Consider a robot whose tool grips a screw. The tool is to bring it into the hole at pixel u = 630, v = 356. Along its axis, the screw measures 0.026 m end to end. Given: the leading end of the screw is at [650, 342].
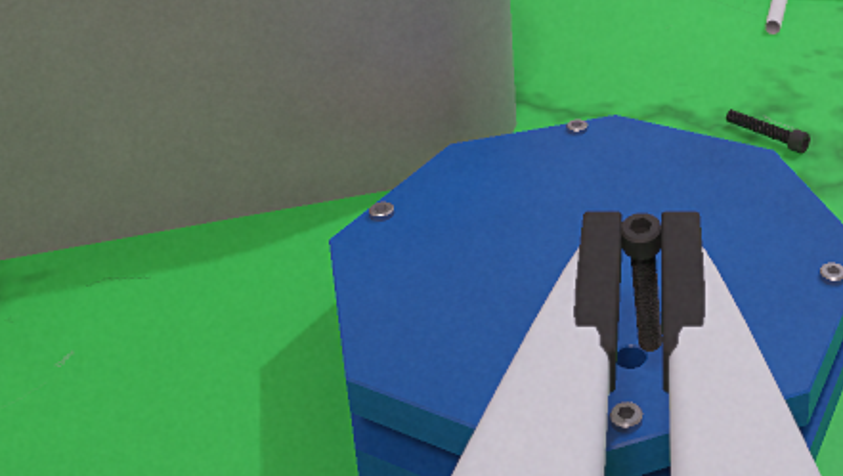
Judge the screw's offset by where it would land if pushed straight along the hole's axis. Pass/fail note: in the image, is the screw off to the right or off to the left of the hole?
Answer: Off to the right
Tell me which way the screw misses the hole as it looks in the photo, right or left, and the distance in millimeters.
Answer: Right, 3 millimeters
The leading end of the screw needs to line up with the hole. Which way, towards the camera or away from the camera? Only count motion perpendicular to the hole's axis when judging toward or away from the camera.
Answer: away
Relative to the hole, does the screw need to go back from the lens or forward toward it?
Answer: Back from the lens, 8 mm.
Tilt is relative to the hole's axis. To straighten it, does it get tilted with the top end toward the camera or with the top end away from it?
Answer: Top away
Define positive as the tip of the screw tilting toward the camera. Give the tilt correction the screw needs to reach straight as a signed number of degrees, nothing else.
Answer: 10
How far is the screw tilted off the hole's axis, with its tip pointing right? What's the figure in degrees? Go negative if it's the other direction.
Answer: 3
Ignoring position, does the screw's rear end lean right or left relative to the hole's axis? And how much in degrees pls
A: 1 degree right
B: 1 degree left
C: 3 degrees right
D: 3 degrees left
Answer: D
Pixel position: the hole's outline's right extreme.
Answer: [646, 356]
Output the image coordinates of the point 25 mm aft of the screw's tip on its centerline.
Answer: [640, 230]
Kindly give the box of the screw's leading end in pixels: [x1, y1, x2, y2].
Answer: [638, 332, 662, 352]
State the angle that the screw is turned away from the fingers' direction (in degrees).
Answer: 79 degrees
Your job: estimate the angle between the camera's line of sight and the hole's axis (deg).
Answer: 49 degrees
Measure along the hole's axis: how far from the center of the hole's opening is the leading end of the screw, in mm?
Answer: 10 mm
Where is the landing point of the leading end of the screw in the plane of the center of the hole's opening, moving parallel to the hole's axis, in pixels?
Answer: [650, 391]
